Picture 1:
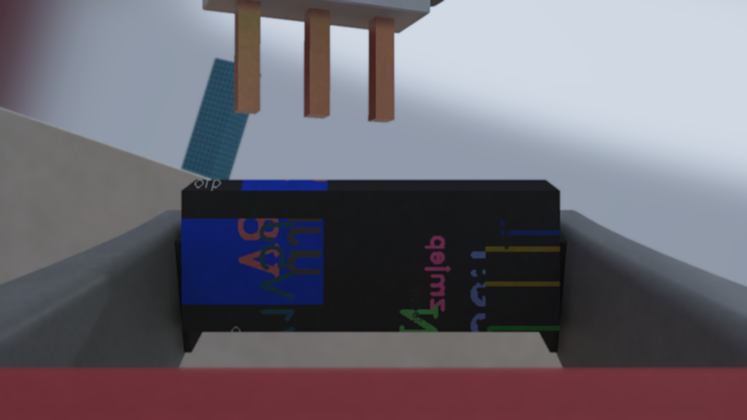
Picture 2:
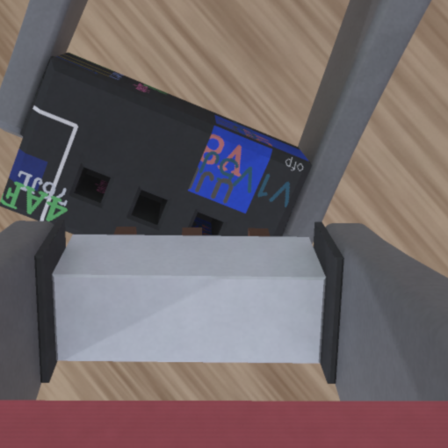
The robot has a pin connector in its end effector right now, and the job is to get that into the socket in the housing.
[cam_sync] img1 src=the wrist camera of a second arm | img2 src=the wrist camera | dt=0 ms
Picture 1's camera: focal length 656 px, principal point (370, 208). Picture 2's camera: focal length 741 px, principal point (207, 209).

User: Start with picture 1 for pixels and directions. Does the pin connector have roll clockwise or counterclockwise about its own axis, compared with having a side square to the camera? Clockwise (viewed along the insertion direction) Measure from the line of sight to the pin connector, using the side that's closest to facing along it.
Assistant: counterclockwise
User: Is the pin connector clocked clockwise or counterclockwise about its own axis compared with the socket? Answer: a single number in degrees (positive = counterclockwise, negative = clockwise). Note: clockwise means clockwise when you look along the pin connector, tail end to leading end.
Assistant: 22
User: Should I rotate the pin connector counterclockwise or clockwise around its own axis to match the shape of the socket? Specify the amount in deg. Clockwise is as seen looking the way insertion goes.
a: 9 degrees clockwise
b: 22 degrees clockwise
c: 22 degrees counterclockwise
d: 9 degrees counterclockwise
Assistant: b
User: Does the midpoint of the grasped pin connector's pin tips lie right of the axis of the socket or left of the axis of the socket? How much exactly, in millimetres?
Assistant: 8.7 mm left
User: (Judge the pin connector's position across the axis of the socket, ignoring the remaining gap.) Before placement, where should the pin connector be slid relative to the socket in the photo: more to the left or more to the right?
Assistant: It should be slid more to the right.
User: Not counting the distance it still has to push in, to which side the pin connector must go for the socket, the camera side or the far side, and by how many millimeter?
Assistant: To the far side, 0.7 mm.
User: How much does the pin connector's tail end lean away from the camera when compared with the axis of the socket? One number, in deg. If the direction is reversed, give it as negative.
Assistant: 2
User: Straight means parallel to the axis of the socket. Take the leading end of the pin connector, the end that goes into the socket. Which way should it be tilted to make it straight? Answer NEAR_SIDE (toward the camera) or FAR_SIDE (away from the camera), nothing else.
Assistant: FAR_SIDE
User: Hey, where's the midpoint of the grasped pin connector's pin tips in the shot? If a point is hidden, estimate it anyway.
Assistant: (316, 116)
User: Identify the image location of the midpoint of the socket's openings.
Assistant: (367, 183)
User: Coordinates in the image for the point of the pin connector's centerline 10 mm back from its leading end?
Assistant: (316, 58)
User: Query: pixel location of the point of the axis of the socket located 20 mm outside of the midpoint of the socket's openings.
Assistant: (367, 68)
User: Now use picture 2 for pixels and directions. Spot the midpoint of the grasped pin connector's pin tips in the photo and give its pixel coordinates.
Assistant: (192, 236)
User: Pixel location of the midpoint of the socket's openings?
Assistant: (149, 208)
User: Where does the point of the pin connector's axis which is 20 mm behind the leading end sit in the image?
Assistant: (190, 278)
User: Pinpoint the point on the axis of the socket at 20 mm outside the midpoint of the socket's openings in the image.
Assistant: (142, 239)
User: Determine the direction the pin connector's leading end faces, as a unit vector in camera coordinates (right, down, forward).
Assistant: [-0.01, -0.29, 0.96]
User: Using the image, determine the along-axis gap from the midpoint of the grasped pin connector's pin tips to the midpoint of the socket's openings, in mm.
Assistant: 11.5
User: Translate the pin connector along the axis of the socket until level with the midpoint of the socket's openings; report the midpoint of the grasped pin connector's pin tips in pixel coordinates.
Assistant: (192, 219)
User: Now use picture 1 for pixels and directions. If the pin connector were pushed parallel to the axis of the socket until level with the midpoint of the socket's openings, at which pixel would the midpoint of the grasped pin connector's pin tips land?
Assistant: (316, 183)
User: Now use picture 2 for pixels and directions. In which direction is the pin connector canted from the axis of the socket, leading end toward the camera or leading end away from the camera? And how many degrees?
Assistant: 2 degrees toward
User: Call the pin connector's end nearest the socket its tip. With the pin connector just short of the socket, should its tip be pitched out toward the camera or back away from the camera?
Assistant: Back away from the camera
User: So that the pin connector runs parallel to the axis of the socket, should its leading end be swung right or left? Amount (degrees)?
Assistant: 1 degree left
